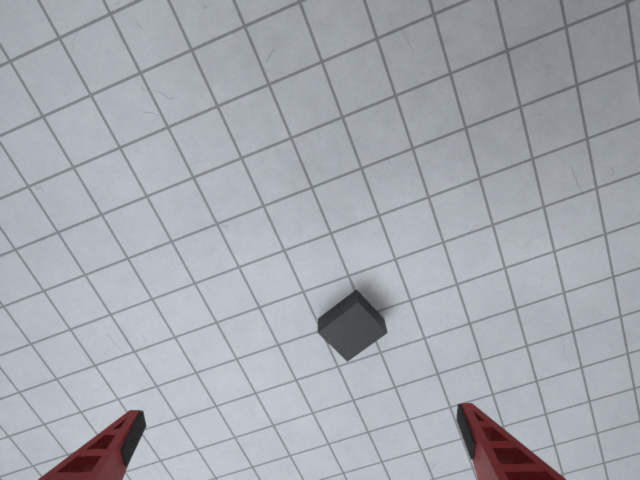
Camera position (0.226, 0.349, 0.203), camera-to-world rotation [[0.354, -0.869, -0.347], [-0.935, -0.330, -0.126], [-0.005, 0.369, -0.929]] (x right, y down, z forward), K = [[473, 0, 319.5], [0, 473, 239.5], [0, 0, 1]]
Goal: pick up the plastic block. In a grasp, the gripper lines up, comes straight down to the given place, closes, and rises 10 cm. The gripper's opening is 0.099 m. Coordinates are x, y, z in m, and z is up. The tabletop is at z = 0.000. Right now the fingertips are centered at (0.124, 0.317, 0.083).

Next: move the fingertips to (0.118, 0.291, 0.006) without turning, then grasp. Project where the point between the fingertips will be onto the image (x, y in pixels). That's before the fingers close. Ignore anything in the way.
(354, 325)

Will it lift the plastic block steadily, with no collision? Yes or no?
Yes

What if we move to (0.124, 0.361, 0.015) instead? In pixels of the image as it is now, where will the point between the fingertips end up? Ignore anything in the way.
(214, 275)

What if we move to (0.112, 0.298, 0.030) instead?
(337, 361)
